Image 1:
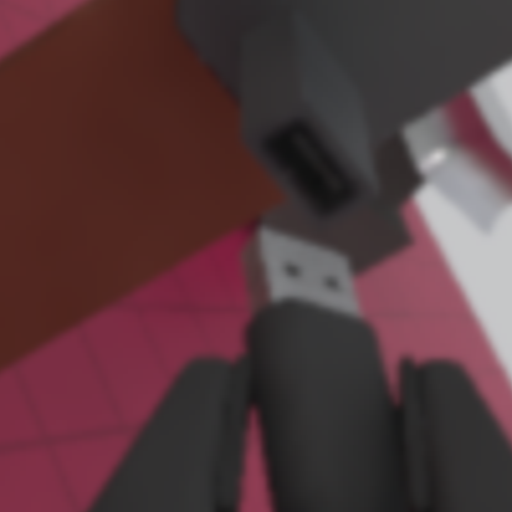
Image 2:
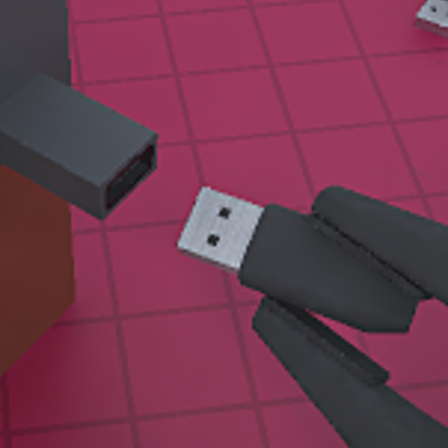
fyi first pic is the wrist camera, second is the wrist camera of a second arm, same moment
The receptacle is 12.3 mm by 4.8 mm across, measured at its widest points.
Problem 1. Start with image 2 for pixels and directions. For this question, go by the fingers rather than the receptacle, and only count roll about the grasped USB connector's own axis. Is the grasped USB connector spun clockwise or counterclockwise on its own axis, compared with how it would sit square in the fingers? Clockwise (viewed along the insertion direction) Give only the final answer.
Clockwise
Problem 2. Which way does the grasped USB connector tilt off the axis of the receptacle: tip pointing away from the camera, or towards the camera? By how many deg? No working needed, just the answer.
Towards, 8°
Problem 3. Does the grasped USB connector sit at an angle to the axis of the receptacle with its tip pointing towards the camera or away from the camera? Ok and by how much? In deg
Towards, 8°
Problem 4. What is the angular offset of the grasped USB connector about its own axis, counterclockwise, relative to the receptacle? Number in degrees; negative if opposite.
+24
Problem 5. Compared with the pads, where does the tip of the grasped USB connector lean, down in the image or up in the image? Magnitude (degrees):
Down, 10°
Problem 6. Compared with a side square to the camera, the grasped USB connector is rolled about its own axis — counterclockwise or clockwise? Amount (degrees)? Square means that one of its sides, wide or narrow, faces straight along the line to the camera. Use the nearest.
Clockwise, 14°
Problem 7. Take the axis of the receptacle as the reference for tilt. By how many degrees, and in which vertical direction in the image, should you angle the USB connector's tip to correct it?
9° up
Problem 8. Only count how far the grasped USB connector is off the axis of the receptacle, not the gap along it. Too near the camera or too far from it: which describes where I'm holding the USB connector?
Too far from it.
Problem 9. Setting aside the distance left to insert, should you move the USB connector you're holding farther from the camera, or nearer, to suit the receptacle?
Nearer
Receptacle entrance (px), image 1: (312, 168)
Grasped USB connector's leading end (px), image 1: (293, 254)
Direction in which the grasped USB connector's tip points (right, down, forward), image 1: [-0.19, -0.67, 0.71]
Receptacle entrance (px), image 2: (129, 176)
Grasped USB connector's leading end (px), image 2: (190, 219)
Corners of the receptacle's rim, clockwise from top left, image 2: (108, 187), (150, 147), (150, 166), (108, 206)
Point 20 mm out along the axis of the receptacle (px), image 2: (222, 228)
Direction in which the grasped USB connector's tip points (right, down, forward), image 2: [-0.89, -0.31, 0.32]
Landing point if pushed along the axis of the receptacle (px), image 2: (135, 188)
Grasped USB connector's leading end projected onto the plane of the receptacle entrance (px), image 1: (288, 196)
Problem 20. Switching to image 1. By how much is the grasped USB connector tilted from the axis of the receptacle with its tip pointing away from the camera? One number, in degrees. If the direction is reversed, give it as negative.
-10
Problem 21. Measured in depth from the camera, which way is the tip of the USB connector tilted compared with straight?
Toward the camera
